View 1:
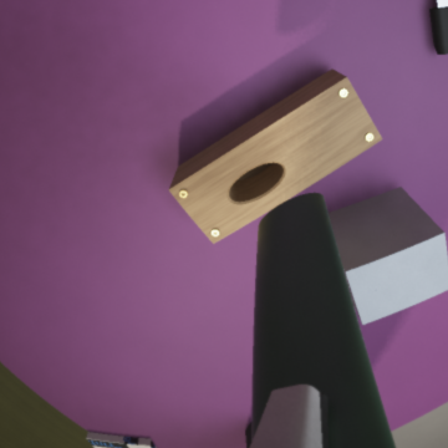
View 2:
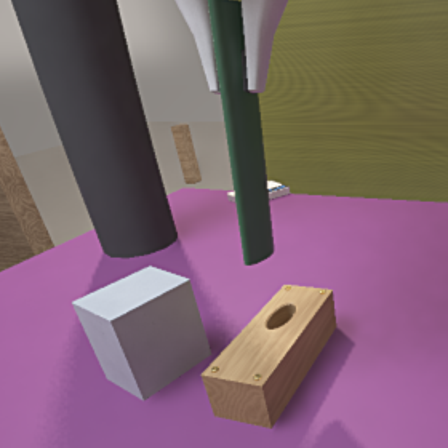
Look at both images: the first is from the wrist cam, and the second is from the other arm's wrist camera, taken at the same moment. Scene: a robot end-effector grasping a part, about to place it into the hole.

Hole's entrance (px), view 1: (256, 183)
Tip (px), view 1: (290, 213)
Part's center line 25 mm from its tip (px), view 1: (294, 252)
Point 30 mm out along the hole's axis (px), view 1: (259, 212)
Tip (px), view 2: (259, 256)
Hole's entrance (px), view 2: (281, 315)
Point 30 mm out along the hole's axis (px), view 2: (274, 274)
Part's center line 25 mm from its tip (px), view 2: (254, 213)
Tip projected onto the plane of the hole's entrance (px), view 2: (273, 327)
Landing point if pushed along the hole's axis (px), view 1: (278, 166)
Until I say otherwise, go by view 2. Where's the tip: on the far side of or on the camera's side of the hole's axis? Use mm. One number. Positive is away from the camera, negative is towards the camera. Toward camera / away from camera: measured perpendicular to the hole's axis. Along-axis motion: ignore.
-12.8
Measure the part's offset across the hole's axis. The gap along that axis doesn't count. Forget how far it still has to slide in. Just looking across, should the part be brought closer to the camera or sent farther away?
farther away
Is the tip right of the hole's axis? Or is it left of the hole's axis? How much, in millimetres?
6.2 mm left
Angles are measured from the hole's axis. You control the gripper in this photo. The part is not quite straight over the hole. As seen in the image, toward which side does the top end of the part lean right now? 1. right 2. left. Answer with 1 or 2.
1
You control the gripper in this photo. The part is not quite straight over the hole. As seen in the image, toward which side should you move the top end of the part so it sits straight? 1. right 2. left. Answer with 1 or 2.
2
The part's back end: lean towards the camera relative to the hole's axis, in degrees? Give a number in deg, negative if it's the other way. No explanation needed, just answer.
-3
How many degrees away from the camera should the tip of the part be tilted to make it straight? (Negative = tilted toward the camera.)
3°
